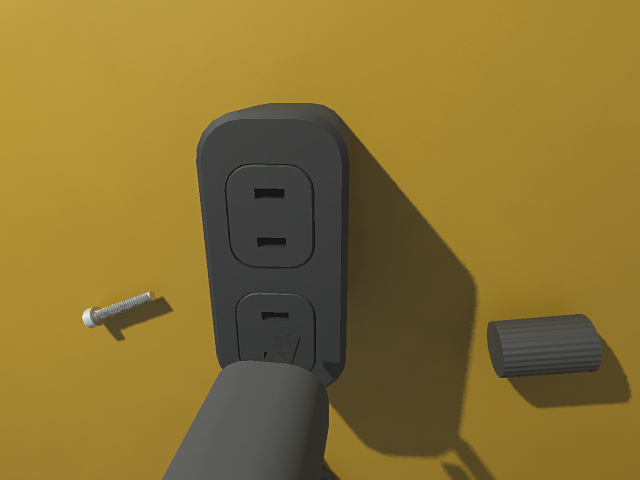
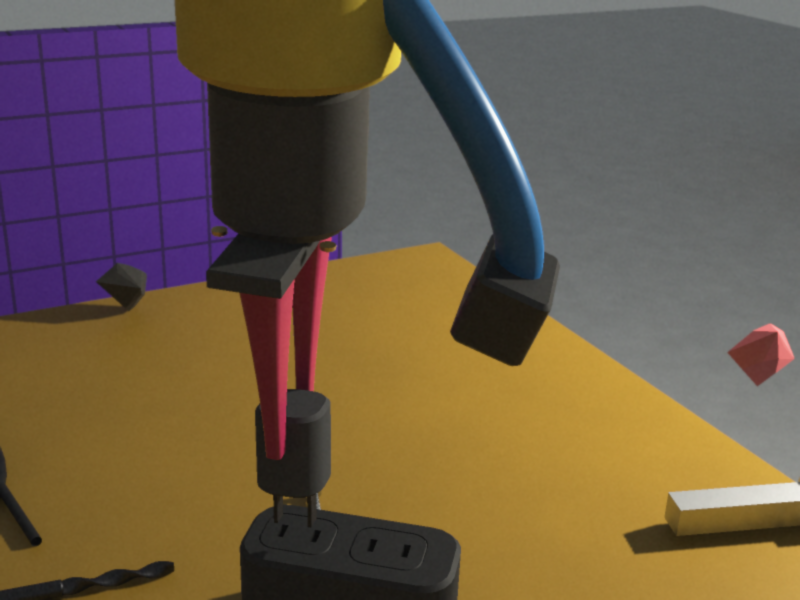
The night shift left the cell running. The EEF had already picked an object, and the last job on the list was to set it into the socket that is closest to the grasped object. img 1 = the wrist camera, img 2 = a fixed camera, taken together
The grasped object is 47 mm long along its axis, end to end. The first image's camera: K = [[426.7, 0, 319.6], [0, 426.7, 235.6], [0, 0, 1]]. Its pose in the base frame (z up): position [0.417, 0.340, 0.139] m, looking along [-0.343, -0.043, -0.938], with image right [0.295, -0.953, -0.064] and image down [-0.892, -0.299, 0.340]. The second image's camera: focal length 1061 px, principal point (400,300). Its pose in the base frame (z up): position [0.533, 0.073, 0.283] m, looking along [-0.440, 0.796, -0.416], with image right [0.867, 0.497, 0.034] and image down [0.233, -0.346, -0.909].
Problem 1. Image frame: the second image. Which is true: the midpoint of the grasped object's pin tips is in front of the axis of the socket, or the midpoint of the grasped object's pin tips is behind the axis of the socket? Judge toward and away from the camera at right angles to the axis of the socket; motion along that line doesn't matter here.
In front
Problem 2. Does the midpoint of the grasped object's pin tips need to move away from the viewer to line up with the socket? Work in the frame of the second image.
Yes
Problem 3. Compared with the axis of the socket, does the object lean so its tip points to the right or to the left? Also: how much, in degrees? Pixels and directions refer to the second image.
Right, 1°
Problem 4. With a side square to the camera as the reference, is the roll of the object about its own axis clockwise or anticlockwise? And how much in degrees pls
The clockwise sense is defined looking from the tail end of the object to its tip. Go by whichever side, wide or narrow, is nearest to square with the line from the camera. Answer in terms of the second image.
Clockwise, 18°
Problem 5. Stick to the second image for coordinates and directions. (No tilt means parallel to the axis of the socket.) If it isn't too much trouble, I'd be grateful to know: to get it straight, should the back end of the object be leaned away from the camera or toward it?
Toward
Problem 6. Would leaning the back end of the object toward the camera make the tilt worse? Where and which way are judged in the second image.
No
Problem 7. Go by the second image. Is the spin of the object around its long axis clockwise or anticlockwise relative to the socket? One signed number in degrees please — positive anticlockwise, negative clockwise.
0
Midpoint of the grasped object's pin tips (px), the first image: (289,356)
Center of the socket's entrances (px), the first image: (276,336)
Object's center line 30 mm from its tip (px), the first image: (256,454)
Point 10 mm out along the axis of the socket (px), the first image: (269,358)
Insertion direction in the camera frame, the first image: [0.06, -0.34, 0.94]
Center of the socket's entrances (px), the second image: (298,533)
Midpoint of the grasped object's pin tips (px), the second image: (295,521)
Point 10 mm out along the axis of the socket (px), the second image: (298,511)
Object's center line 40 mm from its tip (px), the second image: (293,422)
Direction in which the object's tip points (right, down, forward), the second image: [-0.02, 0.94, 0.34]
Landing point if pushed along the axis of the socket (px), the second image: (295,541)
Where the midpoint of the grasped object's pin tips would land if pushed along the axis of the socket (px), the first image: (293,336)
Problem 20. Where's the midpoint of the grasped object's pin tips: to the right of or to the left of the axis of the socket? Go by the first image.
Right
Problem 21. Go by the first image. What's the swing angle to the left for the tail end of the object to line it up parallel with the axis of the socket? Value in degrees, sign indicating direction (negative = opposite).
-4
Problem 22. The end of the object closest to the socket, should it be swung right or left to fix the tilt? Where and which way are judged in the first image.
It should be swung left.
